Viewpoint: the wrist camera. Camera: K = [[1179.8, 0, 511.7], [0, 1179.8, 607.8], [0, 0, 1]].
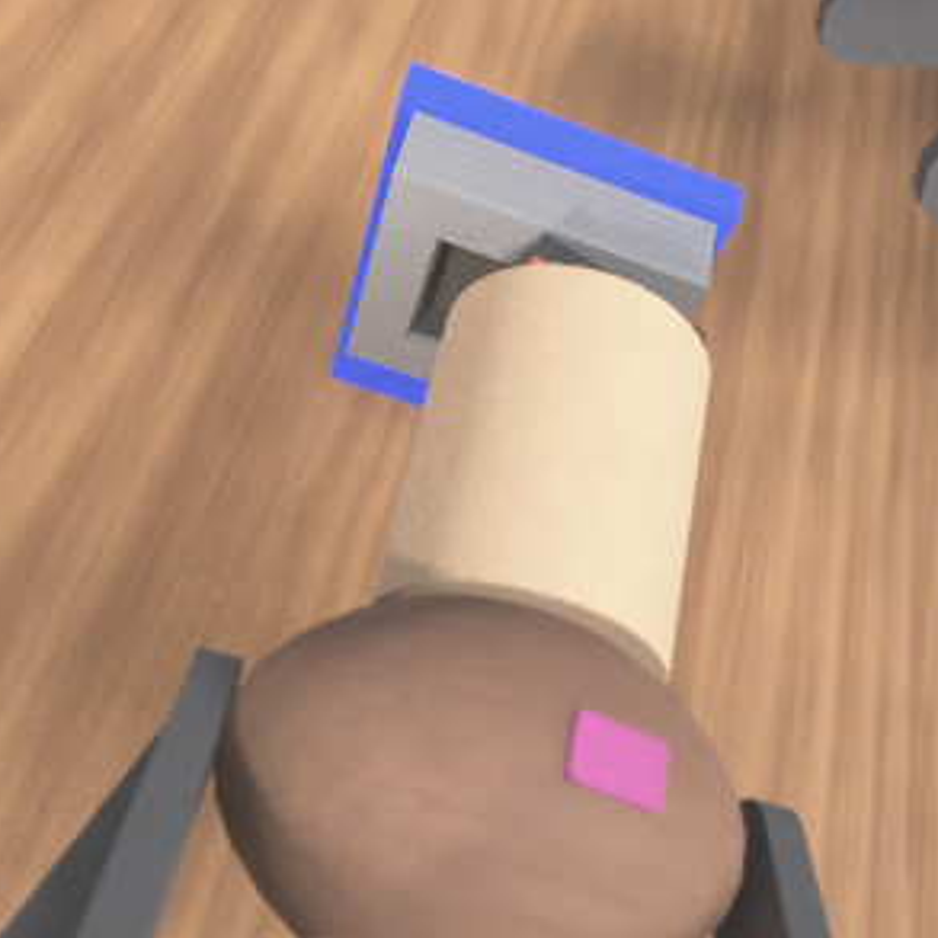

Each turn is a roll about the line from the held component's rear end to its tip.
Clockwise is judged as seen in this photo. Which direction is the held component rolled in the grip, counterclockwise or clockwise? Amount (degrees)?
Clockwise, 15.6°
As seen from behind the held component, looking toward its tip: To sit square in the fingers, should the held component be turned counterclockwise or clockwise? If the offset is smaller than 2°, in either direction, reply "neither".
Counterclockwise
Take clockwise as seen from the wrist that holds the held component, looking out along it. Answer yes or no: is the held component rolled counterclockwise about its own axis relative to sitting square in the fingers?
No
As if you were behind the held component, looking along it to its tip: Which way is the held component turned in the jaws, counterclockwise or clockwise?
Clockwise
